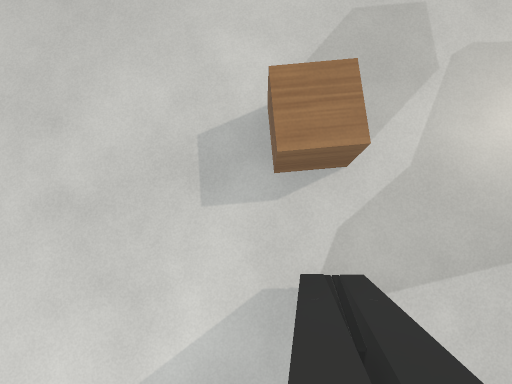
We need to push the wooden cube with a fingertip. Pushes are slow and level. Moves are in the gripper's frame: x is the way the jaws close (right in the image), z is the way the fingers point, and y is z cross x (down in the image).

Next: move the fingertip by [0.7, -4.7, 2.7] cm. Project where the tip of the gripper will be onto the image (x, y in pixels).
[344, 123]

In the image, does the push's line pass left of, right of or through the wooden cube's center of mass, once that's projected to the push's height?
Right of it

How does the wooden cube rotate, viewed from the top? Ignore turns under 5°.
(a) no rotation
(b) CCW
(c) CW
b
